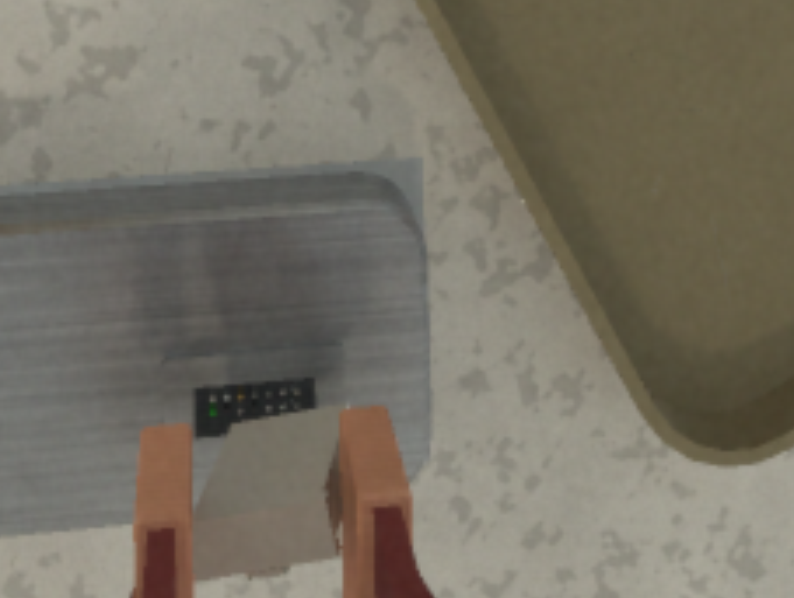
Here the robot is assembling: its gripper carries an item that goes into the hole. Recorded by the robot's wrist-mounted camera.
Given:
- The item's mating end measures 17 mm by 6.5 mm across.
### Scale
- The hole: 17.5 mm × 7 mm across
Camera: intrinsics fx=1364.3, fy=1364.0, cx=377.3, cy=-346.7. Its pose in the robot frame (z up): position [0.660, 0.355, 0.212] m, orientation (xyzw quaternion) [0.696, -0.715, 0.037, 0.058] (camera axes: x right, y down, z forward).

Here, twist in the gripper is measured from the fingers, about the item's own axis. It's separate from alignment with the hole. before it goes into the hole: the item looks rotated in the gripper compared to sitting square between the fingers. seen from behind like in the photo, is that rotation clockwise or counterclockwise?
counterclockwise

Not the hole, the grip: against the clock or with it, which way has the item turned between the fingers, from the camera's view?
against

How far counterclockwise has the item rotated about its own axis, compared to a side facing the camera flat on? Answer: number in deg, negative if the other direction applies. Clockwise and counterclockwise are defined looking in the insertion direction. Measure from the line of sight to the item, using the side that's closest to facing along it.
32

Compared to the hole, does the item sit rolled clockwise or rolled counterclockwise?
Counterclockwise

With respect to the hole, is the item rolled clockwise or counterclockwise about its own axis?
Counterclockwise

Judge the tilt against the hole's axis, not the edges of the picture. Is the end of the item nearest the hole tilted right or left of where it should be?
right

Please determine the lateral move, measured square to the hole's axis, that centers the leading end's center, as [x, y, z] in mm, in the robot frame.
[2.0, 5.4, -0.1]

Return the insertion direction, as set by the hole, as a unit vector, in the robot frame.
[-0.08, 0.00, -1.00]

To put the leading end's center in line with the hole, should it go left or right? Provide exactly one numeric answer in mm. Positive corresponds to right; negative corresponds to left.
-5.2

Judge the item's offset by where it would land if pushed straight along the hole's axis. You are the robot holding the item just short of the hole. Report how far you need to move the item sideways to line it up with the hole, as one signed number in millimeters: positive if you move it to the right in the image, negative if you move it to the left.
-5.2 mm

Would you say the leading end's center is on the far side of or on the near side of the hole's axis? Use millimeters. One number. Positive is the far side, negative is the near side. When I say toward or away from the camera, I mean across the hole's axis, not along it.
2.4

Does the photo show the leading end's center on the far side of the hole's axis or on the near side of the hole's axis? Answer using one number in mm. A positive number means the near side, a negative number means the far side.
-2.4

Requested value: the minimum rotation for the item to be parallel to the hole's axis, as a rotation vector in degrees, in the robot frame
[14, 0, -1]

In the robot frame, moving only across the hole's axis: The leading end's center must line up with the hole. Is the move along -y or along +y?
+y

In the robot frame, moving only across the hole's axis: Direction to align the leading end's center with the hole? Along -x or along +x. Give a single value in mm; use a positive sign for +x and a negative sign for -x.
2.0
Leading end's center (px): x=295, y=435
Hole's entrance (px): x=255, y=407
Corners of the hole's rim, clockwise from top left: x=193, y=388, x=315, y=377, x=316, y=427, x=194, y=438
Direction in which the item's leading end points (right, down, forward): [0.12, 0.05, 0.99]
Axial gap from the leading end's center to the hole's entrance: 4.9 mm
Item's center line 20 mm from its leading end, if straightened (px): x=307, y=517
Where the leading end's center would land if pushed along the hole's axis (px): x=292, y=418
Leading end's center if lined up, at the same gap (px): x=256, y=425
